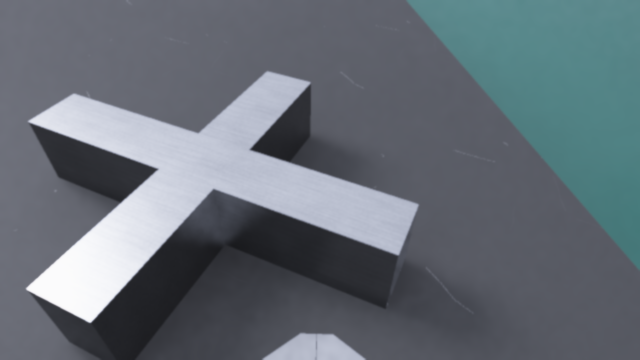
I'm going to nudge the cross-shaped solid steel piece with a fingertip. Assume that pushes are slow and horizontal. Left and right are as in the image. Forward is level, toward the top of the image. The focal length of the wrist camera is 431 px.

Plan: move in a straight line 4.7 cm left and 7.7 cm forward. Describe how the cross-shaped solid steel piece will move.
It slides along with almost no turn.
